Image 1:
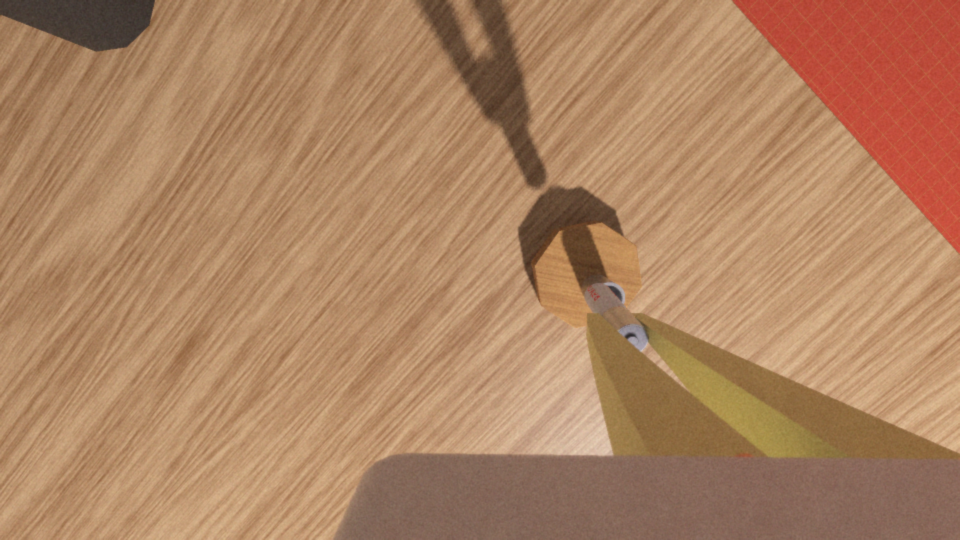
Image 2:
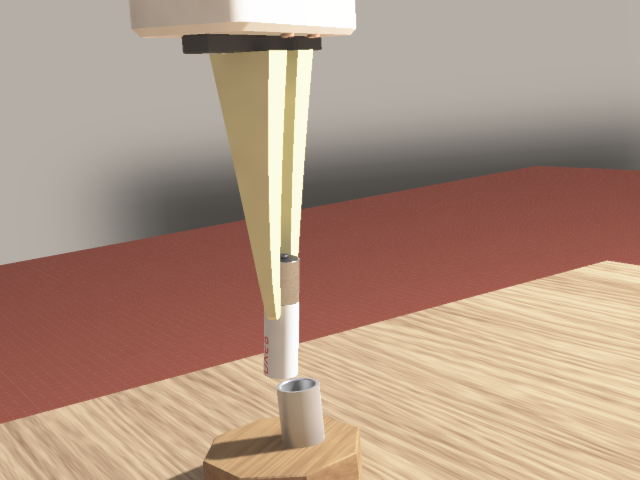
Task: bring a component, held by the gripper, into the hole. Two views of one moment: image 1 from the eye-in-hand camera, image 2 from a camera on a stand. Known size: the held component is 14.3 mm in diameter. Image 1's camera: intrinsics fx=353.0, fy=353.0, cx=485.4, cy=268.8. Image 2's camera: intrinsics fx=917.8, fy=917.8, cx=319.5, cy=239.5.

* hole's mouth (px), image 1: (608,298)
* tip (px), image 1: (597,295)
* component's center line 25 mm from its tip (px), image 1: (611,314)
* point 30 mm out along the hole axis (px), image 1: (628,314)
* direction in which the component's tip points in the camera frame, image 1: [0.03, -0.30, 0.95]
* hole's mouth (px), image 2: (297,384)
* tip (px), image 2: (280,373)
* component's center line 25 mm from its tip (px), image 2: (281,316)
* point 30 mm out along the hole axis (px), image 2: (290,317)
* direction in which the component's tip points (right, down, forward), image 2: [-0.02, 0.97, 0.22]
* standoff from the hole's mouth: 8.1 mm
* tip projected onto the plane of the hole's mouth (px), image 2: (282,392)
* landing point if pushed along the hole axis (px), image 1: (593,291)

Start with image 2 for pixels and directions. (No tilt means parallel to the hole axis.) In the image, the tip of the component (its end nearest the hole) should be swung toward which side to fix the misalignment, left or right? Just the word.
right

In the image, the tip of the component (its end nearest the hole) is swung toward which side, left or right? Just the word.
left

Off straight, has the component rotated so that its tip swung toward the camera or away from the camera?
Away from the camera

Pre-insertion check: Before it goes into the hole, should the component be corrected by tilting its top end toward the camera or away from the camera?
Its top end should be tilted 3.1° away from the camera.

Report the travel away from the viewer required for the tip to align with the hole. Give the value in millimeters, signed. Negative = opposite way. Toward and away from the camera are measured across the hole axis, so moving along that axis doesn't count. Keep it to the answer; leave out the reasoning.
7.0

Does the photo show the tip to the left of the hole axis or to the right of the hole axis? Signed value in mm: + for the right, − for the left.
-6.7

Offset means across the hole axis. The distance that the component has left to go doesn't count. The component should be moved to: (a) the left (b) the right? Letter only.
b

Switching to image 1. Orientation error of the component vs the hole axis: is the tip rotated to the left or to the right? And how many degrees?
right, 0.5°

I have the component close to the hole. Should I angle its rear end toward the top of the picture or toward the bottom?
Top

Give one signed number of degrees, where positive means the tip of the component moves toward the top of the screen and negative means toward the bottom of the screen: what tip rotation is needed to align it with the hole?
-7.4
